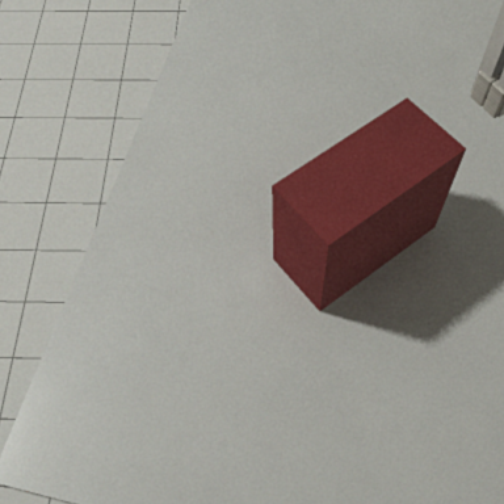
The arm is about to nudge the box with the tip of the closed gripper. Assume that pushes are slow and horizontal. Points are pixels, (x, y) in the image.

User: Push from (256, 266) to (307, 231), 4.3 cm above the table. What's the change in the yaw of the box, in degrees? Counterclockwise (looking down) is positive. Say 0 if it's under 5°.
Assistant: 0
